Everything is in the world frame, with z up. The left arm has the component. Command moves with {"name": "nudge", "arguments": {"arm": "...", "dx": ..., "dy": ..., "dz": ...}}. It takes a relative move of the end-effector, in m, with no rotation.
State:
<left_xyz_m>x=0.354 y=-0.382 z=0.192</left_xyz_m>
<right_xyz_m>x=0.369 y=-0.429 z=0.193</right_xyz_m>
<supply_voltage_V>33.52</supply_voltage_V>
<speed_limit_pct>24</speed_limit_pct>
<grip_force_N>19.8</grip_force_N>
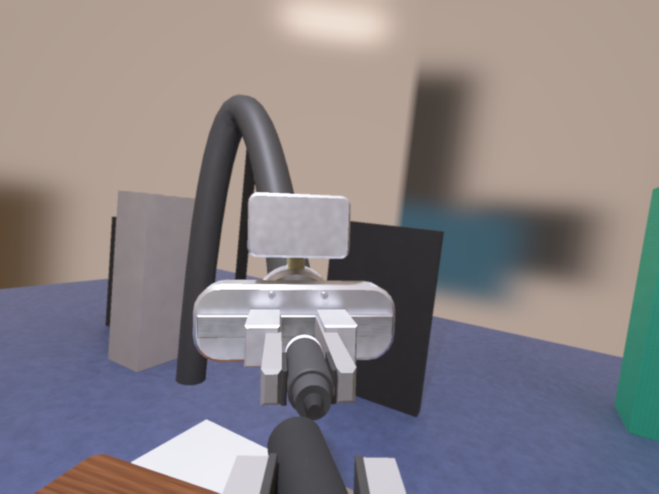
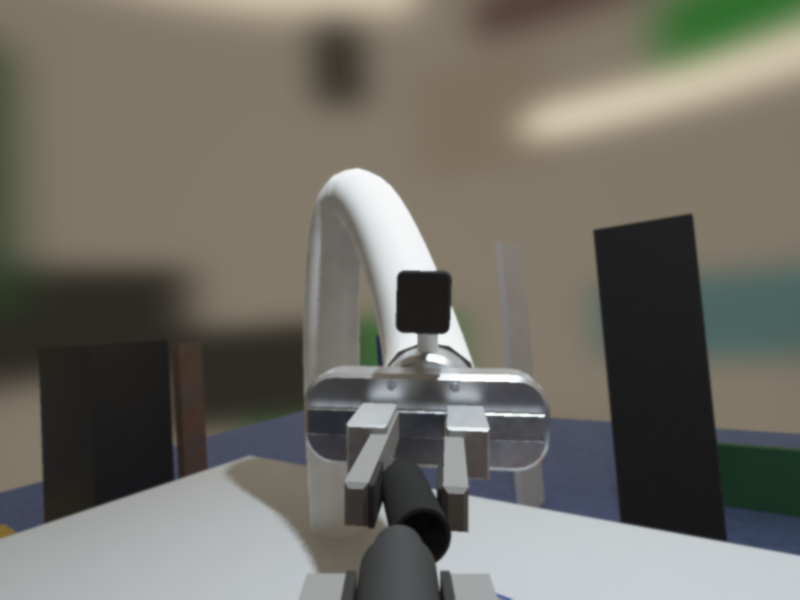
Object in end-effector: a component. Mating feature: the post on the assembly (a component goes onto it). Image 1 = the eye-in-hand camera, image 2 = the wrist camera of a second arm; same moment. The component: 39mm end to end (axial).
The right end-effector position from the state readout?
x=0.369 y=-0.429 z=0.193
